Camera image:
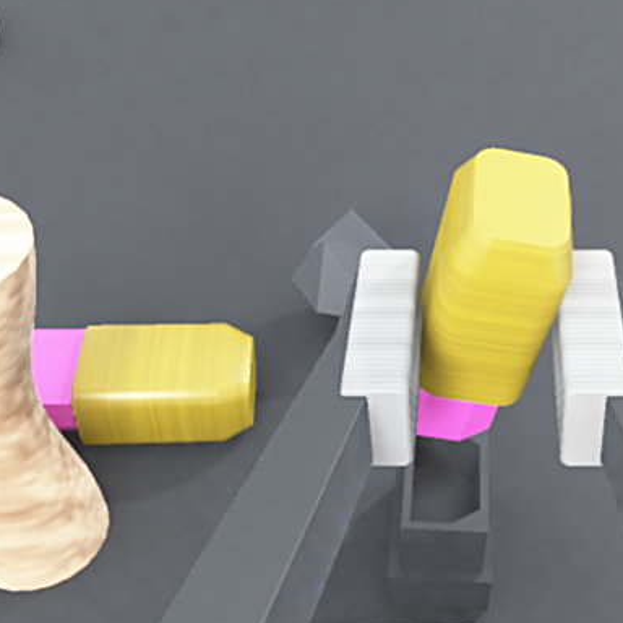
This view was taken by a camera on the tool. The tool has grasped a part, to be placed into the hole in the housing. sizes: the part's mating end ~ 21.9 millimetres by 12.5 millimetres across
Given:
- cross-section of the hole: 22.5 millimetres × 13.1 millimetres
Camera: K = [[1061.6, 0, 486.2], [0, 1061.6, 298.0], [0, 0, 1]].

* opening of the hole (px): [446, 474]
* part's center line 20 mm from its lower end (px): [478, 319]
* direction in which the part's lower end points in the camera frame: [-0.22, 0.62, 0.75]
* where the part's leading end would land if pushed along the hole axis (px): [446, 475]
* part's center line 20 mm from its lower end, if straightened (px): [462, 307]
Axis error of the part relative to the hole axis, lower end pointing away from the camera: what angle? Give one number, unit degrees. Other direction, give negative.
+7
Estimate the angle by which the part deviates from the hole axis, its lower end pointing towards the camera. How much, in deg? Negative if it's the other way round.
-7
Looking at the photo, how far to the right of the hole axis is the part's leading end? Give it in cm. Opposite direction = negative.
0.0
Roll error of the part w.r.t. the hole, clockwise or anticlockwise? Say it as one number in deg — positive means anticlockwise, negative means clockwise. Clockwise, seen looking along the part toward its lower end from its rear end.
0
